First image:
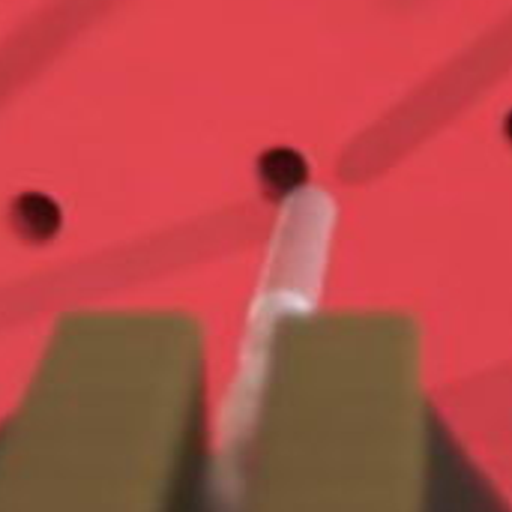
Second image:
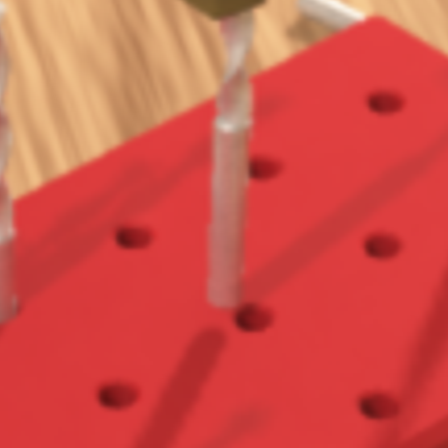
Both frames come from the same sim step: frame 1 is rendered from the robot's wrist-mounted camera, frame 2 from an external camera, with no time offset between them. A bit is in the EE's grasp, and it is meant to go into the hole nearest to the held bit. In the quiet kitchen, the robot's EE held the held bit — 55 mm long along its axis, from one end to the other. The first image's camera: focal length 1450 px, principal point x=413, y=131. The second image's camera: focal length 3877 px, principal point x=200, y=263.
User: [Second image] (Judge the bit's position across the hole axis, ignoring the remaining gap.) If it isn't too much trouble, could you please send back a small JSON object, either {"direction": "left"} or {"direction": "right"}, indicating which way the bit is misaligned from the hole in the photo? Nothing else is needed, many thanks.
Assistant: {"direction": "left"}

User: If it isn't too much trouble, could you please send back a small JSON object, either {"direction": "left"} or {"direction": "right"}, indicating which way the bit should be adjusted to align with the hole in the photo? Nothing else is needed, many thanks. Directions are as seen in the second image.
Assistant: {"direction": "right"}

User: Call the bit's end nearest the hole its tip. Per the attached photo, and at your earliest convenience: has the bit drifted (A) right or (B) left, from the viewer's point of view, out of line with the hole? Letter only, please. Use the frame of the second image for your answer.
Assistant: B

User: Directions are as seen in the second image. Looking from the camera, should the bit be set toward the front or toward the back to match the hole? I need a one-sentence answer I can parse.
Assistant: It should be set toward the front.

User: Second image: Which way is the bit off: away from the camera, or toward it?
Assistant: away
